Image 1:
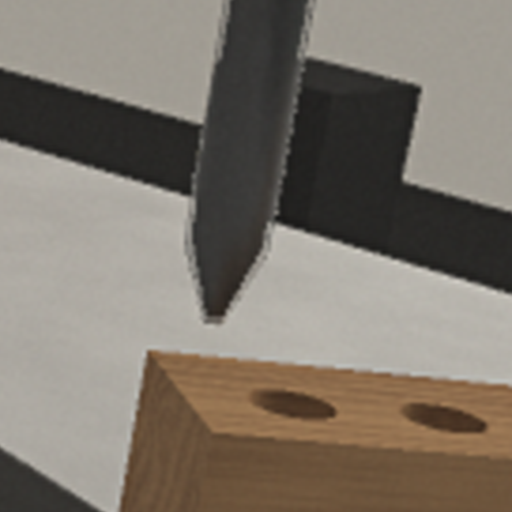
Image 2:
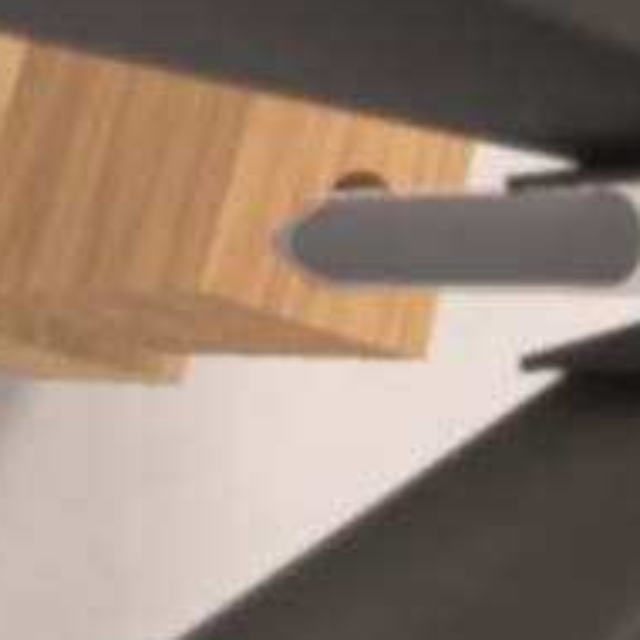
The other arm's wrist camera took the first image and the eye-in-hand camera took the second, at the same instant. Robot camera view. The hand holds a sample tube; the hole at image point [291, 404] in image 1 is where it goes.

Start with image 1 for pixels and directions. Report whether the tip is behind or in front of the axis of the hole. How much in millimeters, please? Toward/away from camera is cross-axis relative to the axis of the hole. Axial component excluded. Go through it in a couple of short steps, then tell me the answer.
Image 1: tip at [212, 322], hole at [291, 404]
Image 2: tip at [279, 243], hole at [362, 218]
Let g be the gap along the axis, d the offset away from image 1's camera, and s the offset to the right in image 1
s ≈ -10.6 mm
In image 1 it looks 7.6 mm out along the axis: 0.96 g + 0.27 d + 0.01 s = 7.6
In image 2 it looks -8.3 mm out along the axis: 0.6 g - 0.62 d + 0.5 s = -8.3
Solving: g = 5.2 mm, d = 9.9 mm
Answer: behind, 9.9 mm

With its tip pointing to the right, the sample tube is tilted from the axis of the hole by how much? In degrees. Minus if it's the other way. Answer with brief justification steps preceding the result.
Tip at [212, 322]
30 mm back along its center line: [258, 61]
If it were straight, that would be at [261, 62]
The difference has a component of 2.8 px to the left
At about 8.99 px/mm, that's 2.8 / 8.99 = 0.3 mm
Its back end leans asin(0.3 / 30) = 1° that way, so its tip points to the right
Answer: +1

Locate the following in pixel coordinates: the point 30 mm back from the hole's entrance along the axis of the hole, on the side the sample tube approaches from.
[345, 139]

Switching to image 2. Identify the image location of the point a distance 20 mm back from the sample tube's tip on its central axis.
[405, 241]

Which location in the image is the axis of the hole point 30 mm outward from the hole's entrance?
[551, 208]

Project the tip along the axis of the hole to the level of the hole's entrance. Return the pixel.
[249, 244]

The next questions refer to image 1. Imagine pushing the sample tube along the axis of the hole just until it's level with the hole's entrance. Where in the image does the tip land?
[204, 364]
